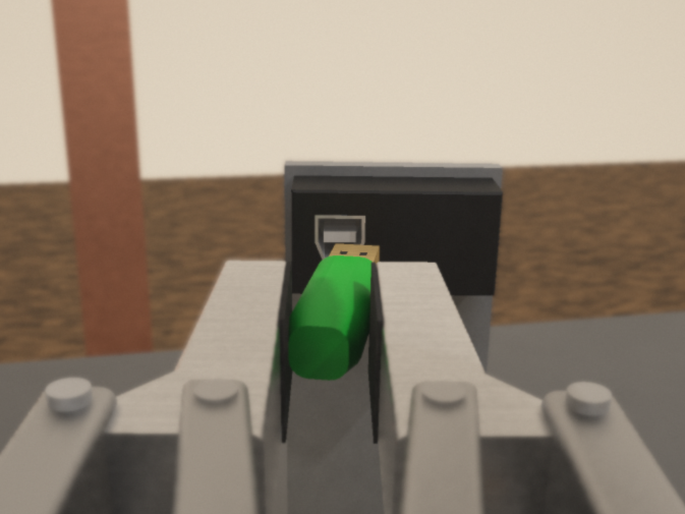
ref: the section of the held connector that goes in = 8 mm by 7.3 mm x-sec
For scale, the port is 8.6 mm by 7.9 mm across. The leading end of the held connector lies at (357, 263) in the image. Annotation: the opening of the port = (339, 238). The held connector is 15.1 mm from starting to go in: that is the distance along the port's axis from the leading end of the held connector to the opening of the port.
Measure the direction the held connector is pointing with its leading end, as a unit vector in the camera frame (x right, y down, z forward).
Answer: [0.14, -0.36, 0.92]
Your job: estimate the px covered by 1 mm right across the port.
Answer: 5.0
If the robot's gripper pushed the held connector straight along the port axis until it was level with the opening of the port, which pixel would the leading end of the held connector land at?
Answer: (355, 240)
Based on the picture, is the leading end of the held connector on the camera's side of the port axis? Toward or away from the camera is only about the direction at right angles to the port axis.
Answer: no
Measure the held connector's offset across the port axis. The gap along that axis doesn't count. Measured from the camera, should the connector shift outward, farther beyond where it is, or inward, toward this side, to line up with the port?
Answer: Inward
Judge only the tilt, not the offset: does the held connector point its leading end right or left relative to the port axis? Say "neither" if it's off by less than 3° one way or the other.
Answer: right
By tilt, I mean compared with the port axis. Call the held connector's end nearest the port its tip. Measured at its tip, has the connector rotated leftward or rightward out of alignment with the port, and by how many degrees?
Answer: Rightward, 9°
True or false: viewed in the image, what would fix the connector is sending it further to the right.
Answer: False
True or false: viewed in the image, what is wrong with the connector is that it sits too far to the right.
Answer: True
